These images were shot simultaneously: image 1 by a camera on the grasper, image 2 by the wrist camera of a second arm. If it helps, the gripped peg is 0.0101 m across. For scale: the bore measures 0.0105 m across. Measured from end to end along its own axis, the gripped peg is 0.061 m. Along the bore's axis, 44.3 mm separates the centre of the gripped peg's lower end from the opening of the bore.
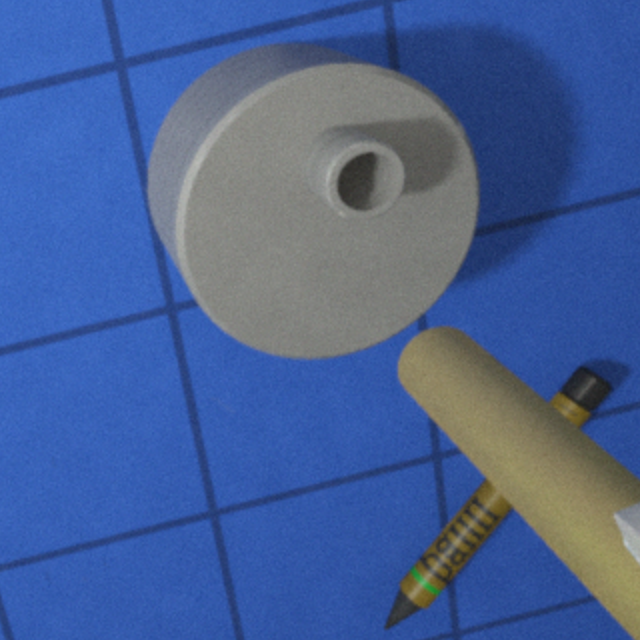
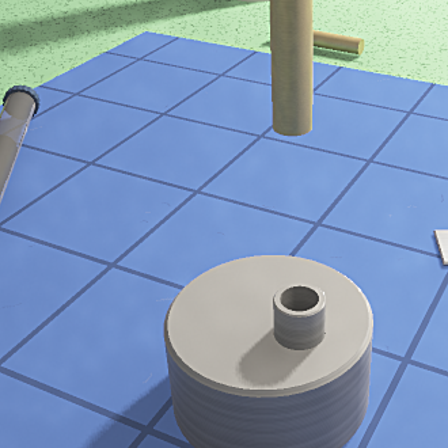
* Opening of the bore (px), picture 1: (366, 181)
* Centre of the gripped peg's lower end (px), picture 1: (437, 363)
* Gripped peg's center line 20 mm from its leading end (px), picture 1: (538, 460)
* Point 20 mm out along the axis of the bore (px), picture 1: (424, 220)
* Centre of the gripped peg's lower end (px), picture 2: (292, 127)
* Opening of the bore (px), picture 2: (299, 298)
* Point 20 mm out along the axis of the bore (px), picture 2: (299, 237)
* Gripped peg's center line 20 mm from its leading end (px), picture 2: (291, 52)
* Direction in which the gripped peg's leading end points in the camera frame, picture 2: [-0.01, 0.86, 0.51]
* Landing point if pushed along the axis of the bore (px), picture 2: (294, 266)
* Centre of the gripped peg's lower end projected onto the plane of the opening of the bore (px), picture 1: (306, 237)
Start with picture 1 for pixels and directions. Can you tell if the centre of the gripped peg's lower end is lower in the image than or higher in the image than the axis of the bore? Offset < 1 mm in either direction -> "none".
Lower
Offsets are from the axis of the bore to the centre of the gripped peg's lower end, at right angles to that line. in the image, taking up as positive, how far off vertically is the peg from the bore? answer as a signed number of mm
-10 mm
